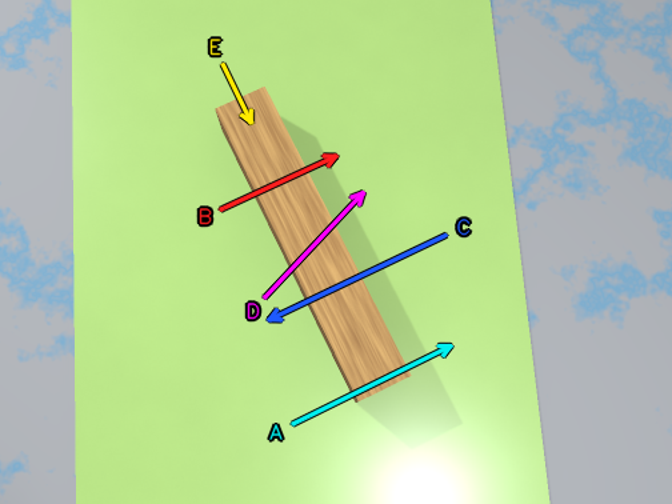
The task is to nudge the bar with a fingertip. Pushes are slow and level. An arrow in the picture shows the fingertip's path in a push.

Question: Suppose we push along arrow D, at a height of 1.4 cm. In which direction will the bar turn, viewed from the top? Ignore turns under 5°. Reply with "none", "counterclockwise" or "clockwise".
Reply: counterclockwise
